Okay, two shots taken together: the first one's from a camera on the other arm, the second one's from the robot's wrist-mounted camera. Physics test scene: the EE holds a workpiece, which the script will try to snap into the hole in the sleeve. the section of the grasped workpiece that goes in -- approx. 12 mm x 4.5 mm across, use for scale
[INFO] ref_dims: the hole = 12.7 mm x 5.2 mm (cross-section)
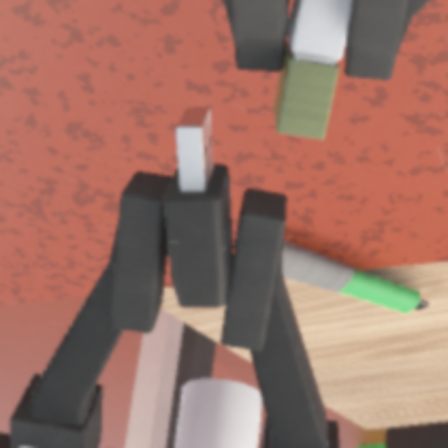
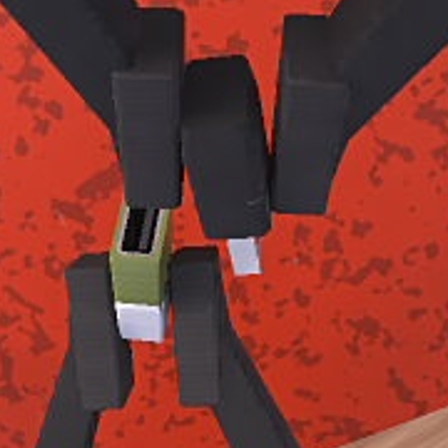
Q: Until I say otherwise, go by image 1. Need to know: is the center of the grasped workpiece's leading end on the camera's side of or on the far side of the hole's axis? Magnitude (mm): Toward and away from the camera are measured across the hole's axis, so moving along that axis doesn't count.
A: 4.0 mm to the camera's side
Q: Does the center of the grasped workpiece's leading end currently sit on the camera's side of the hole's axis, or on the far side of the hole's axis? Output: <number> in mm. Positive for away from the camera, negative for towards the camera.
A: -4.0
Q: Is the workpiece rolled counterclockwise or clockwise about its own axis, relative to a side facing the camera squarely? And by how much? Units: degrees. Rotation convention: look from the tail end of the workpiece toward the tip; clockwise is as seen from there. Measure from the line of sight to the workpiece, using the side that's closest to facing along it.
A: 9.2 degrees counterclockwise
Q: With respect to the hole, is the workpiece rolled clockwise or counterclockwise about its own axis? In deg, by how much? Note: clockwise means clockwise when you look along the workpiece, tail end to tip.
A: 4.3 degrees counterclockwise
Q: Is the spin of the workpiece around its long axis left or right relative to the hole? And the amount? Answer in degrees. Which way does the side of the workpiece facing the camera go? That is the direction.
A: 4.3 degrees left
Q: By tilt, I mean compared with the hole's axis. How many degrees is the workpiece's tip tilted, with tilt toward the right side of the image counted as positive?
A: -10.8°
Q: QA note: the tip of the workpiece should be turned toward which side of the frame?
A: Right
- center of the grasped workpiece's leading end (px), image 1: (193, 116)
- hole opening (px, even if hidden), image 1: (297, 122)
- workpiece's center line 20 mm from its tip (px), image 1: (200, 219)
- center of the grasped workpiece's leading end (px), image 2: (248, 247)
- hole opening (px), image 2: (141, 224)
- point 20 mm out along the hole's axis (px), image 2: (135, 141)
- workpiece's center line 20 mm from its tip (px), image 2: (230, 163)
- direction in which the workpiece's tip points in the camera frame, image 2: [0.16, 0.44, 0.89]
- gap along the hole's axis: 0.6 mm
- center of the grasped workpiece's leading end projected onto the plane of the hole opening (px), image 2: (248, 249)
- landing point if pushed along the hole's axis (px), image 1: (193, 112)
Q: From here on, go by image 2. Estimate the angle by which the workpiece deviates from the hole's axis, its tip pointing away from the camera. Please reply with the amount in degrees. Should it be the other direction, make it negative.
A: -1.5
